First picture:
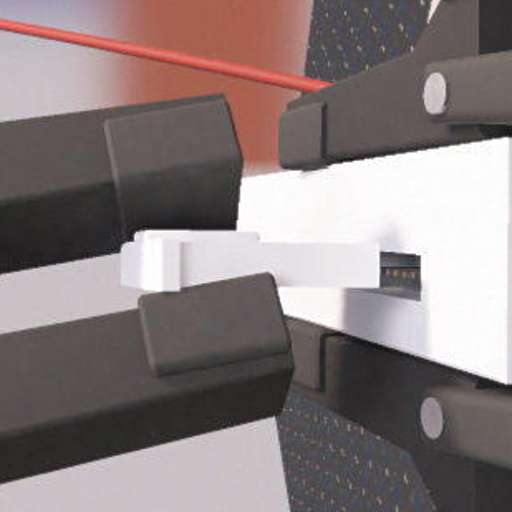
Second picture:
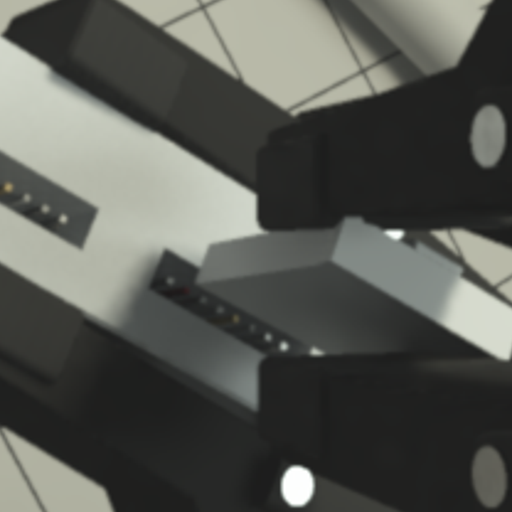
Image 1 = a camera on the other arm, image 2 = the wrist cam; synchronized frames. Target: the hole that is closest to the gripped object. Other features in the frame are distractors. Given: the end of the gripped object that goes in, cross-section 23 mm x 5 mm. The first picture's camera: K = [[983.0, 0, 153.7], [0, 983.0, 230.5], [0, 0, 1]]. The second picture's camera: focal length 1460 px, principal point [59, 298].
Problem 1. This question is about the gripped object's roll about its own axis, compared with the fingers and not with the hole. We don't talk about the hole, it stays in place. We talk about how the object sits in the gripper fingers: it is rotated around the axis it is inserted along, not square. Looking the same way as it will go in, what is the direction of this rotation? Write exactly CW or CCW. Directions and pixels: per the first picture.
CW

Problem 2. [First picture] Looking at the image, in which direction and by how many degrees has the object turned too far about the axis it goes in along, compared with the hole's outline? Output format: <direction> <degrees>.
counterclockwise 2

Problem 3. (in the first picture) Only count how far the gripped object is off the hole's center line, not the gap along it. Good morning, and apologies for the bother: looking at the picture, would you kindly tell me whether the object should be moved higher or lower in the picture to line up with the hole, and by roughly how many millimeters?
Lower, by 1.0 mm

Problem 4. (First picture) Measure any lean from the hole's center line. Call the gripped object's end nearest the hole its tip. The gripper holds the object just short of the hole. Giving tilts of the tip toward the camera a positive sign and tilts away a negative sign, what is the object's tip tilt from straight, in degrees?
-2°

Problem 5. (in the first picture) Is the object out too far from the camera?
No

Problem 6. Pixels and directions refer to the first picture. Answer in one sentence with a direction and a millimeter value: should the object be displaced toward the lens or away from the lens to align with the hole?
It should be displaced 1.7 mm away from the lens.

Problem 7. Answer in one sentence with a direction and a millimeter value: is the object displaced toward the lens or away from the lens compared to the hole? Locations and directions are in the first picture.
It is displaced 1.7 mm toward the lens.
